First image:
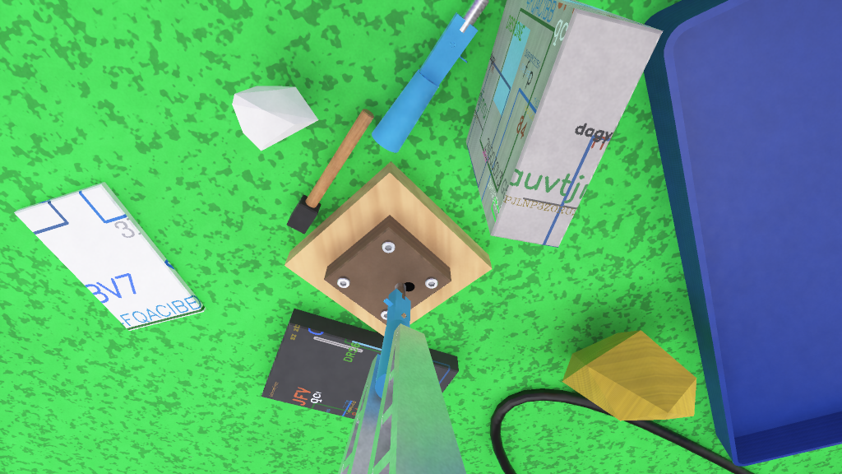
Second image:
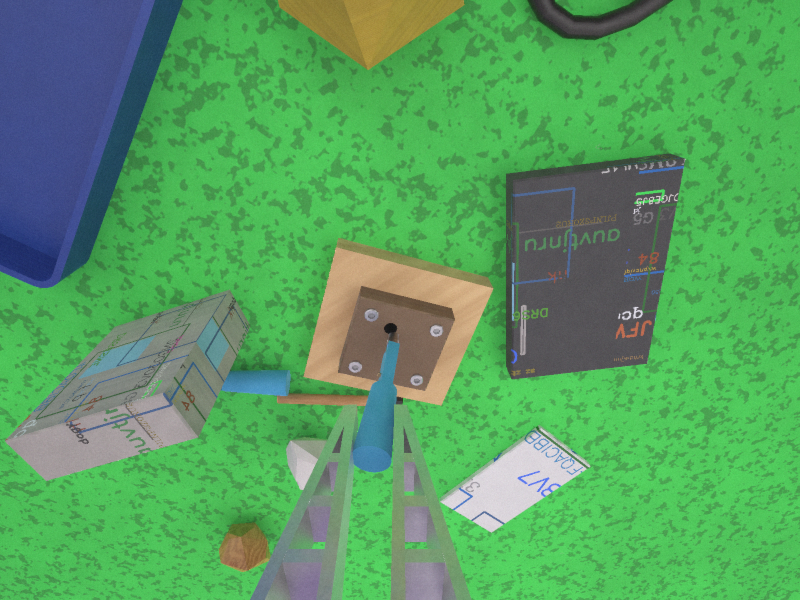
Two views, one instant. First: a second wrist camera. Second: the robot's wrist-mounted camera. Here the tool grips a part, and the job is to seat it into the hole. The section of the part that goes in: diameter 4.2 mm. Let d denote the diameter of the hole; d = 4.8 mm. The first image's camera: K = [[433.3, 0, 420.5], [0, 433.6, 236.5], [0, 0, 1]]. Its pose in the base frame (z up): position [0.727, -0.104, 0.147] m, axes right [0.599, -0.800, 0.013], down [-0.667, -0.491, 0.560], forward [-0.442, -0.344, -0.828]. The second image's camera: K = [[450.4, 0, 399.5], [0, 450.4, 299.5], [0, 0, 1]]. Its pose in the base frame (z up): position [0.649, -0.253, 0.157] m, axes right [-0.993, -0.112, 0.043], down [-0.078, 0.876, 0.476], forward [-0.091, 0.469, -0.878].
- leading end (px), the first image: (400, 287)
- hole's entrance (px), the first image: (408, 286)
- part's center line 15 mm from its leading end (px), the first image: (399, 308)
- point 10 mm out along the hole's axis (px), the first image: (408, 304)
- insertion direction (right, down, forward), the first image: [-0.01, -0.56, 0.83]
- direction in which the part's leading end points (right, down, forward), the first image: [-0.01, -0.41, 0.91]
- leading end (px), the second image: (393, 336)
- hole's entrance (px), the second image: (390, 328)
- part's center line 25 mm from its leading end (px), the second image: (384, 384)
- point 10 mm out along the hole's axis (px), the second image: (391, 344)
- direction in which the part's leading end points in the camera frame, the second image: [0.10, -0.55, 0.83]
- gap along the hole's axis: 0.7 mm
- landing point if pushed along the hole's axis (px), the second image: (393, 335)
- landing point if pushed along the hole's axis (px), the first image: (400, 285)
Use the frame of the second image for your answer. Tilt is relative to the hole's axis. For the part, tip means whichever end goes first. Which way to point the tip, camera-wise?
Away from the camera.
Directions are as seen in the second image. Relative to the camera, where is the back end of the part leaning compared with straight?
Away from the camera
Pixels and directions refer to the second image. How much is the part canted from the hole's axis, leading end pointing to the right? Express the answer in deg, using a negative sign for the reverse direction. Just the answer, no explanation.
9
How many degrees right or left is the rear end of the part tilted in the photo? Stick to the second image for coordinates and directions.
9° left.
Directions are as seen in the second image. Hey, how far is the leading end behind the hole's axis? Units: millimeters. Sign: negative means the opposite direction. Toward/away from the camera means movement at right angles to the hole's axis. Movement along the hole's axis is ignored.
3.0
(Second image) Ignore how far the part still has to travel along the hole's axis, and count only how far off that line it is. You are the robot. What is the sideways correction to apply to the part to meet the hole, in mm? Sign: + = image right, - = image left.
-1.0 mm
